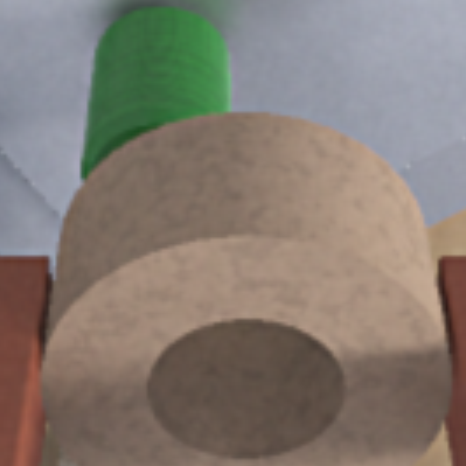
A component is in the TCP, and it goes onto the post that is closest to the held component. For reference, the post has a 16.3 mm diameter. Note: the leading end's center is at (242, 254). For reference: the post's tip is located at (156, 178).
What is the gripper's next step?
Swing the component's tail end 2.7° to the near side, pivoting on its leading end. Shift the component 8.7 mm left and 3.4 mm to the far side. Then guide it straight on.

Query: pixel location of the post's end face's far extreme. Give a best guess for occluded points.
(157, 230)

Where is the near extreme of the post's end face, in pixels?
(156, 124)

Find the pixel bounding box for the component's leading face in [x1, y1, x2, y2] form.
[59, 110, 425, 383]

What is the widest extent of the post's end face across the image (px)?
131

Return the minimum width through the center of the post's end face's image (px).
105

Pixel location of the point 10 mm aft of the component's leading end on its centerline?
(245, 345)

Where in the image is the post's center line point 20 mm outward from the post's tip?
(149, 334)

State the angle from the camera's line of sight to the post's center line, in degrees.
41.5

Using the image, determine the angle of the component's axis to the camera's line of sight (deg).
47.1

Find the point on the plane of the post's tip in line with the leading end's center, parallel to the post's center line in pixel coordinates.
(238, 152)
